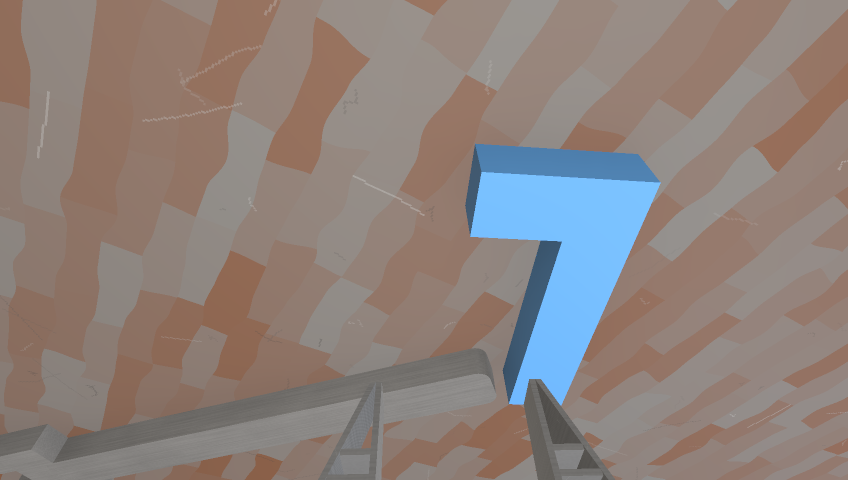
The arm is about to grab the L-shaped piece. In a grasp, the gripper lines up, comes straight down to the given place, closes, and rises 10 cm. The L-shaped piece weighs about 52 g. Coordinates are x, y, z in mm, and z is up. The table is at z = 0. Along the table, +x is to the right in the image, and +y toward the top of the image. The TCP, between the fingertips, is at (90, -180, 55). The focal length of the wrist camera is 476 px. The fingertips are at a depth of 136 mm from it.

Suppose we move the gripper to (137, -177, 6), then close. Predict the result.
It's held firmly, and lifts cleanly.

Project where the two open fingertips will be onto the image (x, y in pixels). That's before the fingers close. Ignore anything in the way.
(518, 270) and (630, 268)
